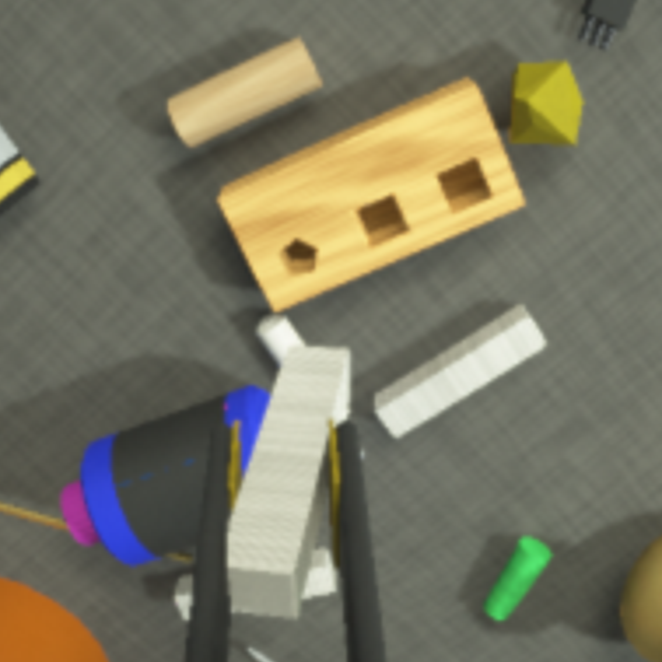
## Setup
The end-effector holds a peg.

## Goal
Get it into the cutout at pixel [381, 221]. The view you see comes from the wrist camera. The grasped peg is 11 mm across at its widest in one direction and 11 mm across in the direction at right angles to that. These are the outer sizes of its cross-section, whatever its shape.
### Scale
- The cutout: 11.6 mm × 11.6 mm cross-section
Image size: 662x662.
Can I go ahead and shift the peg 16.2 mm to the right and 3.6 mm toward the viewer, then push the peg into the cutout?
No. Swing the peg's tail end 10° to the right and 11° toward the viewer, pivoting on its tip. Twist it 24° anticlockwise, as seen from its tail end. Then make that move, and slide it straight in.
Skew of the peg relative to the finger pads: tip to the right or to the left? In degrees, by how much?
Right, 11°
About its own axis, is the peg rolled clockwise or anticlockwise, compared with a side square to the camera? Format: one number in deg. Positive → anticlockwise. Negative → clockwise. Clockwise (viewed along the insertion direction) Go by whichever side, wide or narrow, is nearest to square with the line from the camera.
14
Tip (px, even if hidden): (319, 369)
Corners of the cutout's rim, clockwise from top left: (353, 211), (392, 194), (409, 232), (370, 248)
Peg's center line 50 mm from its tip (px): (263, 572)
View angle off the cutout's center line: 15°
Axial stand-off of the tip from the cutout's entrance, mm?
Can't tell exactly at this size: probably 69 to 95 mm. A closer look would settle it.
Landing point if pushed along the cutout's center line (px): (323, 239)
